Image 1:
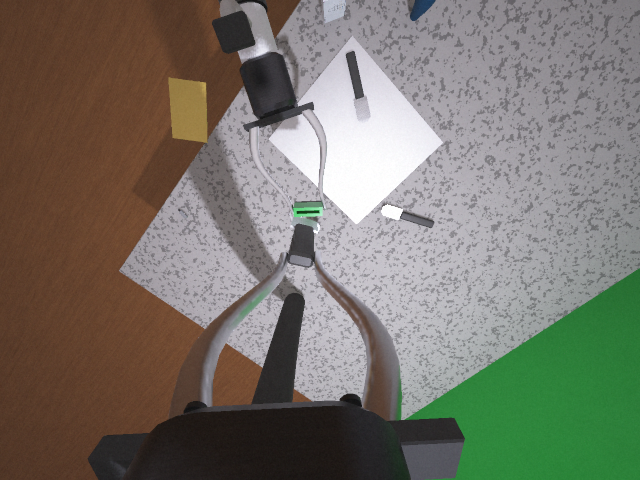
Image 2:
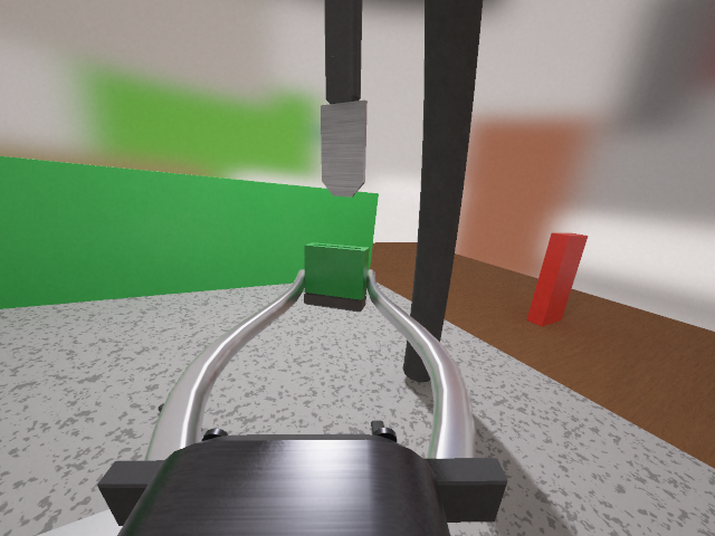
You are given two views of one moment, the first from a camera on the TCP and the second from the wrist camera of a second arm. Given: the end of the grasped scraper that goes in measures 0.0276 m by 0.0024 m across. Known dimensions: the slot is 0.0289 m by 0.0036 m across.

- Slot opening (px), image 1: (308, 212)
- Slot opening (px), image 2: (337, 246)
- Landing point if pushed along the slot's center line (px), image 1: (306, 212)
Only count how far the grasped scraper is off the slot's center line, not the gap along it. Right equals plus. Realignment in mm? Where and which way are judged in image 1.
2.4 mm
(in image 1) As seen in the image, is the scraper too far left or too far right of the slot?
Too far left
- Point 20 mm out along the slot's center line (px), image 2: (338, 212)
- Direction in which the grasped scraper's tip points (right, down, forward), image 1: [-0.03, -0.29, 0.96]
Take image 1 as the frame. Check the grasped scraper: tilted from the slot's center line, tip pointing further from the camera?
Yes
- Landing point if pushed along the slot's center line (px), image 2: (340, 246)
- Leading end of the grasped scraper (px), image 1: (305, 218)
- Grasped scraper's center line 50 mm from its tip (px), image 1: (304, 229)
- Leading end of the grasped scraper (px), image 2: (342, 196)
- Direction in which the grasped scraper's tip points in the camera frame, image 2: [-0.02, 0.95, 0.31]
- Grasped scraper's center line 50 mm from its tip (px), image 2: (342, 97)
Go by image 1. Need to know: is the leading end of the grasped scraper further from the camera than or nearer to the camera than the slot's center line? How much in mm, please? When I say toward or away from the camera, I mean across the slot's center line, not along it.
Further, 0.5 mm
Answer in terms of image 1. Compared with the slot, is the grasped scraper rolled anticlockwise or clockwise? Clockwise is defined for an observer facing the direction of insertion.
Clockwise
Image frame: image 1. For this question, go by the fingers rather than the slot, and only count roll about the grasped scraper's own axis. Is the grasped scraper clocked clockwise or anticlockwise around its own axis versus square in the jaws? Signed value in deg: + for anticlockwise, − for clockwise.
-16
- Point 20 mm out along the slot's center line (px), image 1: (307, 216)
